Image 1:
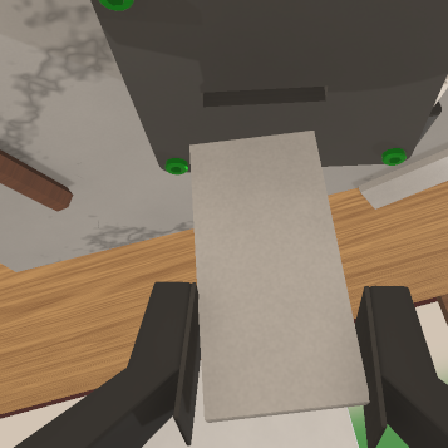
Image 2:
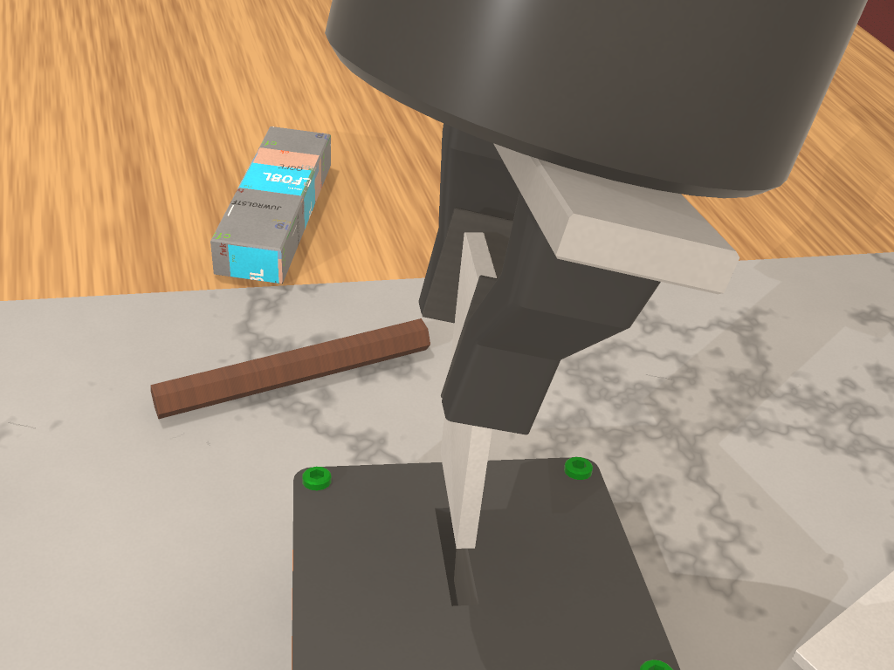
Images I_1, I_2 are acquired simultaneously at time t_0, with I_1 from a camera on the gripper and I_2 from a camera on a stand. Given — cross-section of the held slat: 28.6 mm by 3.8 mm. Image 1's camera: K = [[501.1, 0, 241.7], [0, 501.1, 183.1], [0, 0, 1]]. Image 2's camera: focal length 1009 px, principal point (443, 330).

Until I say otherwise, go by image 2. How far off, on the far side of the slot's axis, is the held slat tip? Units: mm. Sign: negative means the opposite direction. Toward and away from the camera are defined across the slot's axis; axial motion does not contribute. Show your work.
Image 2: tip at (456, 498), slot at (455, 553)
Image 1: tip at (251, 141), slot at (263, 96)
Let g be the gap along the axis, d the offset away from image 2's camera, and s the offset to the right in image 2
s ≈ -0.6 mm
In image 2 it looks 11.5 mm out along the axis: 0.73 g + 0.68 d = 11.5
In image 1 it looks -3.2 mm across the axis (right is positive): -0.98 d + 0.18 s = -3.2
Solving: g = 12.8 mm, d = 3.2 mm
Final answer: +3.2
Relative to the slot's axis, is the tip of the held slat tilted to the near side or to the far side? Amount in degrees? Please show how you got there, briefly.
Tip at (456, 498)
50 mm back along its center line: (480, 306)
If it were straight, that would be at (471, 294)
The difference has a component of 10.3 px to the near side
At about 2.55 px/mm, that's 10.3 / 2.55 = 4.0 mm
Its back end leans asin(4.0 / 50) = 5° that way, so its tip points to the far side
Final answer: 5° to the far side
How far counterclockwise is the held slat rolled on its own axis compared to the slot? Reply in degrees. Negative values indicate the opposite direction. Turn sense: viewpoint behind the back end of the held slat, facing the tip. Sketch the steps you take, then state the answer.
Across its tip, its midline runs from (447, 498) to (465, 498)
Matched to the slot, that would run from (447, 498) to (465, 498)
So it's rolled about 0°
Final answer: 0
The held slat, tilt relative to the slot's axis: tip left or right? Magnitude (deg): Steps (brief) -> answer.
Tip at (456, 498)
50 mm back along its center line: (480, 306)
If it were straight, that would be at (471, 294)
The difference has a component of 10.3 px right
At about 5.32 px/mm, that's 10.3 / 5.32 = 1.9 mm
Its back end leans asin(1.9 / 50) = 2° that way, so its tip points left
Final answer: 2° left
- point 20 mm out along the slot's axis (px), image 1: (266, 167)
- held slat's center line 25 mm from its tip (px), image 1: (264, 240)
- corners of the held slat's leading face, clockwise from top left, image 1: (189, 144), (313, 129), (312, 139), (191, 153)
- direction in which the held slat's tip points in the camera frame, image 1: [-0.10, -0.86, 0.50]
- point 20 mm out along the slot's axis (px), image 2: (460, 481)
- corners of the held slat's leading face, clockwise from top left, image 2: (440, 453), (457, 453), (474, 548), (456, 549)
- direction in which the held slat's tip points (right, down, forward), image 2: [-0.08, 0.81, 0.58]
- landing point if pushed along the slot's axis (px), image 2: (453, 543)
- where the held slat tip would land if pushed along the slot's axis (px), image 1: (250, 97)
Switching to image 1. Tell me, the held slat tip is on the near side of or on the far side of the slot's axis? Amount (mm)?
0.1 mm to the far side
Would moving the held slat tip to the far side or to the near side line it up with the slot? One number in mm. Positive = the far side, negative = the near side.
-0.1
